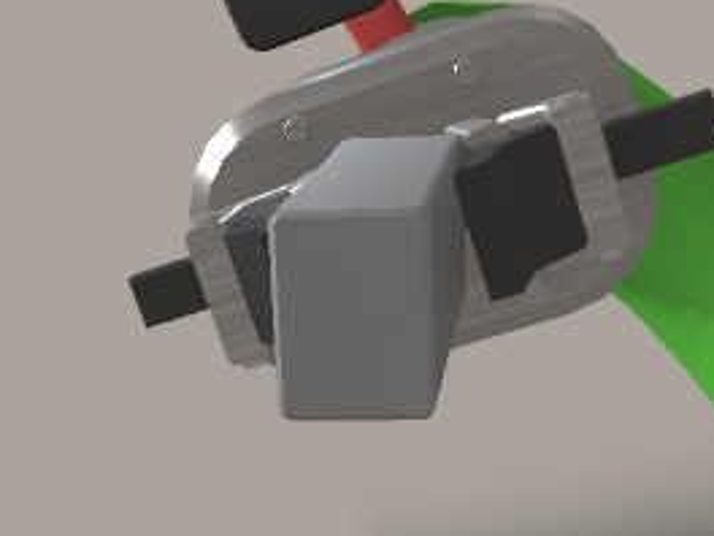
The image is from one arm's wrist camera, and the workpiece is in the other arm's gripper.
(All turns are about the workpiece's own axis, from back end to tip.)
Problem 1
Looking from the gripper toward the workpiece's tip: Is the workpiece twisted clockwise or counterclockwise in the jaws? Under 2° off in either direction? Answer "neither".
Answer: counterclockwise
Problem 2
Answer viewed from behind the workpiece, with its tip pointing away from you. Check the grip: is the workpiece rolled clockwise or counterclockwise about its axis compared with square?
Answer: counterclockwise
